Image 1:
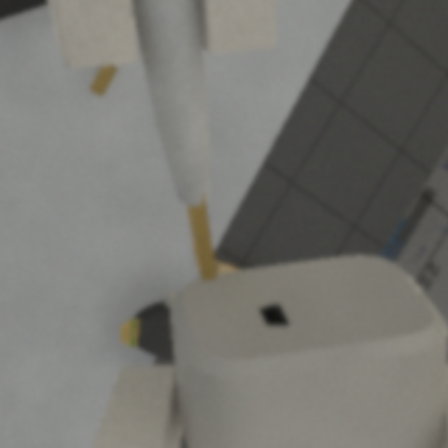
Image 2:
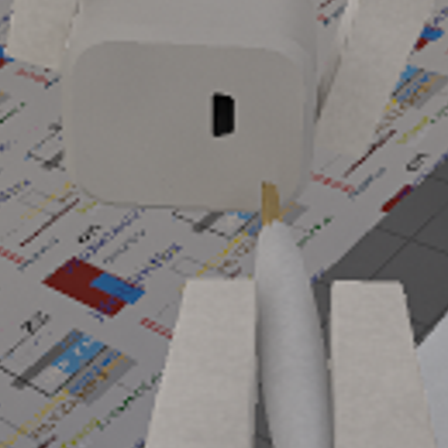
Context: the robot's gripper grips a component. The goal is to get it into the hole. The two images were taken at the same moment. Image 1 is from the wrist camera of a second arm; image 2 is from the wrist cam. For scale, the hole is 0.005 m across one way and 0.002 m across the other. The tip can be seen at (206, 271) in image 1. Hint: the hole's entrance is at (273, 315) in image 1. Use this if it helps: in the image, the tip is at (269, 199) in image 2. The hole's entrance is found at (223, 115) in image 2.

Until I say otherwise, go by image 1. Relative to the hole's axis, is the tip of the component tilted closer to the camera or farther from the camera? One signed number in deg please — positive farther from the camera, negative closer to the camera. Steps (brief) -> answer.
If it were straight, the component would be seen about 65° from end-on
It's seen about 58° from end-on
Its back end leans 65 - 58 = 7° closer to the camera, so its tip points farther from the camera
Final answer: 7

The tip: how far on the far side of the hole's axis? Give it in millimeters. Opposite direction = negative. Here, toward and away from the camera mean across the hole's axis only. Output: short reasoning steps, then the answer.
Image 1: tip at (206, 271), hole at (273, 315)
Image 2: tip at (269, 199), hole at (223, 115)
Let g be the gap along the axis, d the offset away from image 1's camera, and s the offset to the right in image 1
s ≈ -6.9 mm
In image 1 it looks 5.2 mm out along the axis: 0.89 g + 0.46 d + 0.01 s = 5.2
In image 2 it looks 8.7 mm out along the axis: 0.49 g + 0.87 d - 0.09 s = 8.7
Solving: g = 1.6 mm, d = 8.4 mm
Final answer: 8.4

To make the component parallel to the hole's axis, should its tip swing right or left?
left
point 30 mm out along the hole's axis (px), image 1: (260, 29)
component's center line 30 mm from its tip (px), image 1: (165, 7)
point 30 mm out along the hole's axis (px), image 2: (205, 277)
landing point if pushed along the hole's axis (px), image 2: (269, 191)
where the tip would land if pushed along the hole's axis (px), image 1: (207, 284)
